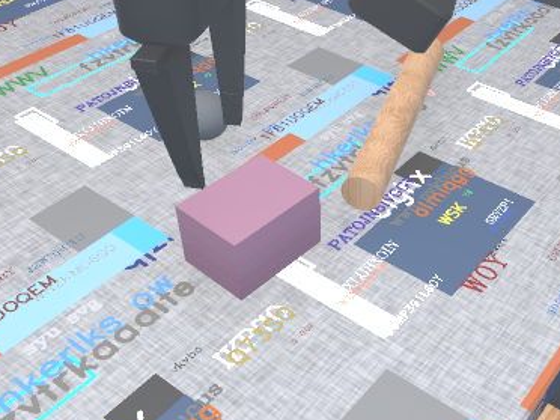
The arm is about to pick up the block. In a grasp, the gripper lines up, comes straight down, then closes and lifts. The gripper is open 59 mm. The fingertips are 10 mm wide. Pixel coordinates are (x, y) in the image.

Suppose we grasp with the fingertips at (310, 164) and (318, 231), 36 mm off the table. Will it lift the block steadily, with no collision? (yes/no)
no
